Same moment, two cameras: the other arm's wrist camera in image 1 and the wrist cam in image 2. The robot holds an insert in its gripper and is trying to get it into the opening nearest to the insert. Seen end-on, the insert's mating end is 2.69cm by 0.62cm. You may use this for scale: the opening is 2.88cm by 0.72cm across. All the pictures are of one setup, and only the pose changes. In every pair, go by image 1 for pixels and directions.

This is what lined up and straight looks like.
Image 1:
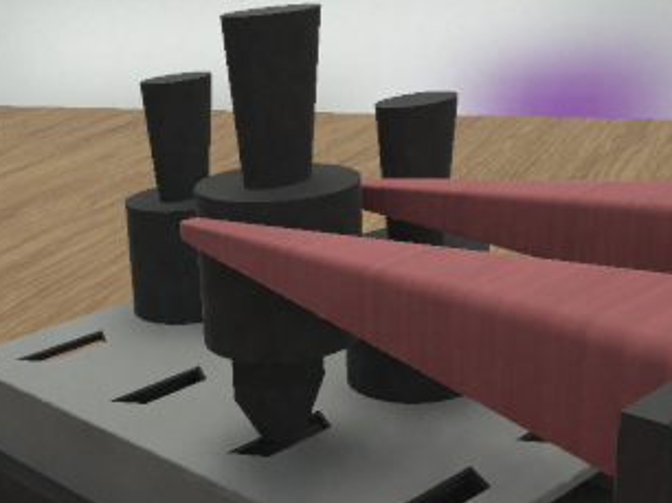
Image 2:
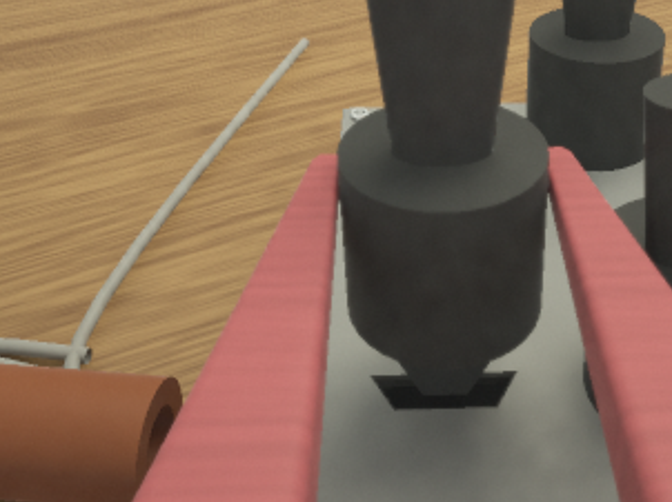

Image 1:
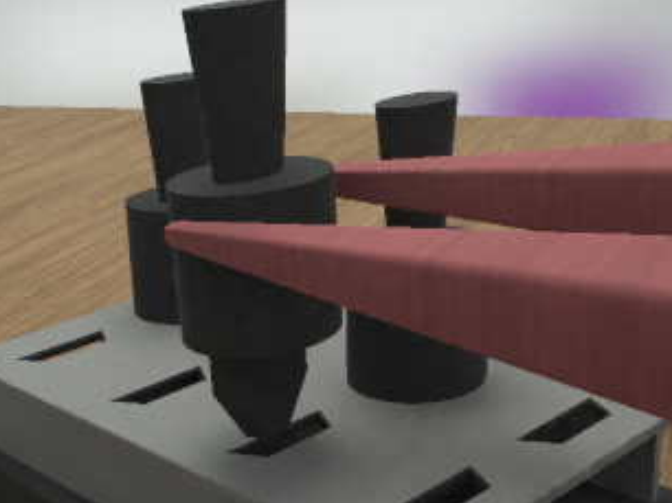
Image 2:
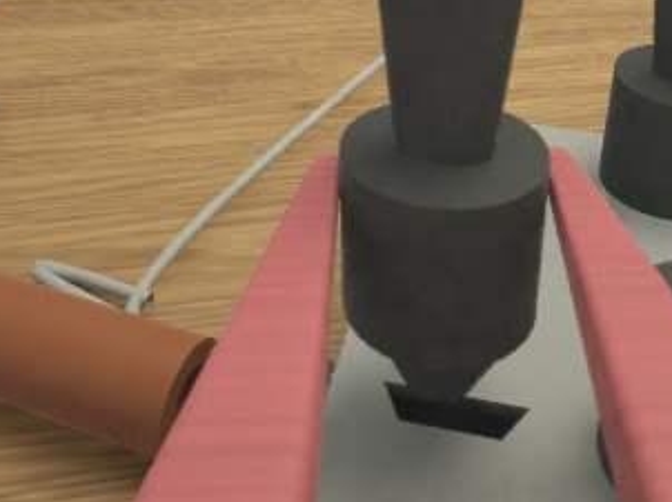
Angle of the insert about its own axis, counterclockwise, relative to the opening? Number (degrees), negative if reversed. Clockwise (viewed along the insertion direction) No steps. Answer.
-3
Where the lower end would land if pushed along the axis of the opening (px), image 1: [271, 439]

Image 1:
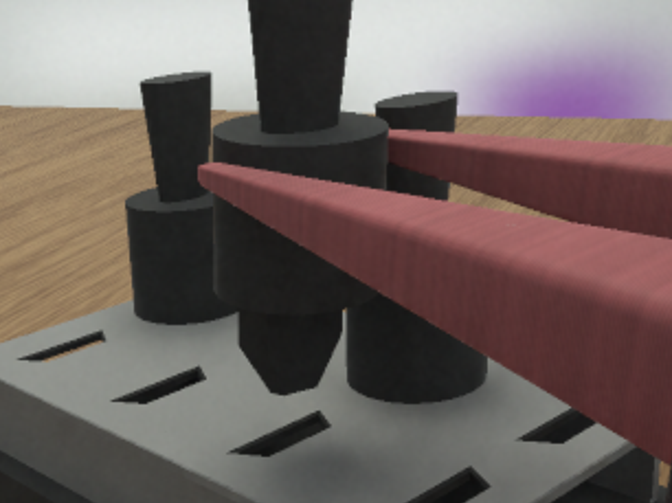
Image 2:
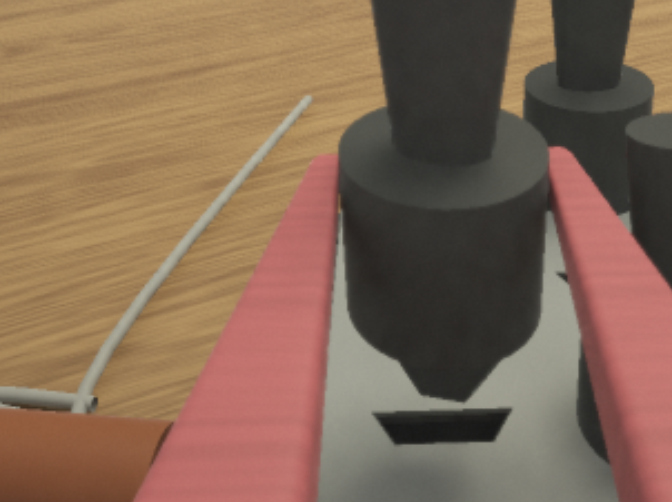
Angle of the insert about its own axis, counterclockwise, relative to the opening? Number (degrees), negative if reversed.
-13
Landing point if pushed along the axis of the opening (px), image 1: [298, 440]
